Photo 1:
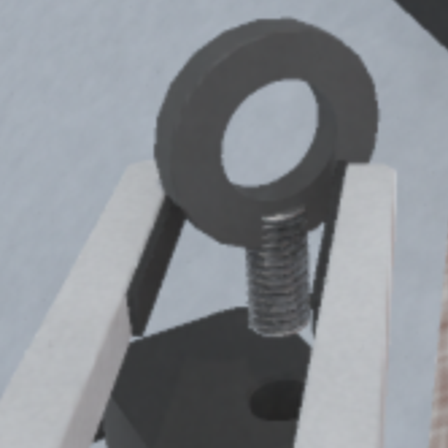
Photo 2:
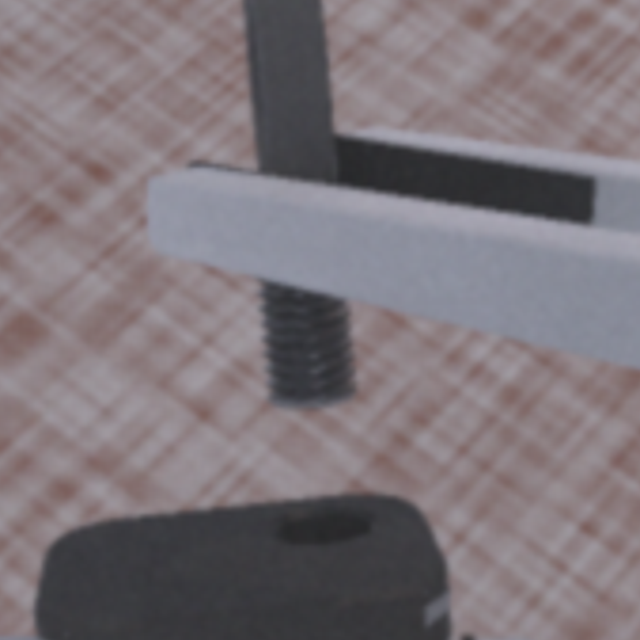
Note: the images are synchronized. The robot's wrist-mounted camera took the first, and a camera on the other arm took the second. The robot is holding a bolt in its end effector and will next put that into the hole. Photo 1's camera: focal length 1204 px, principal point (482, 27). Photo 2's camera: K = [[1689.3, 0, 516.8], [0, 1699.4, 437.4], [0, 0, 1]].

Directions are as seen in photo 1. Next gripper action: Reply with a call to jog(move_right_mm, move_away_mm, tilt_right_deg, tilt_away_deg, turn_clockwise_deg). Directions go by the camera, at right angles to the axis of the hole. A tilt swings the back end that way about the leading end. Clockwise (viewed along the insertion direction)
jog(0.0, 0.0, 0, 0, 0)
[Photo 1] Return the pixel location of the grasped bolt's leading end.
(280, 320)
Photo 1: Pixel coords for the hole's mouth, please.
(283, 396)
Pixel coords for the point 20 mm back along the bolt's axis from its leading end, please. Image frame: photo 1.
(273, 175)
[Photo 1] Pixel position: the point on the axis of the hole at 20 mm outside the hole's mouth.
(276, 259)
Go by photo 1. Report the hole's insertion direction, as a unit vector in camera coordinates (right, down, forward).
[-0.02, 0.94, 0.33]
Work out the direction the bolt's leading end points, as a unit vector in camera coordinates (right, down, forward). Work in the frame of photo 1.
[-0.02, 0.95, 0.32]
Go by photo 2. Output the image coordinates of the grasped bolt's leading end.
(312, 398)
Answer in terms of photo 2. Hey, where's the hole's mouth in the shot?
(322, 525)
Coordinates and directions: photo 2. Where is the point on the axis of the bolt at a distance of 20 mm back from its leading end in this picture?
(292, 159)
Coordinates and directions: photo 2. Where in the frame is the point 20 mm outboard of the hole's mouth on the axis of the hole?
(304, 297)
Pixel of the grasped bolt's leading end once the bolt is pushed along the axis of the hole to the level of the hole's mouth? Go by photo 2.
(322, 525)
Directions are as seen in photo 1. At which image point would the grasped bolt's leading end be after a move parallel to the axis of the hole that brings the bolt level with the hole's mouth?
(283, 396)
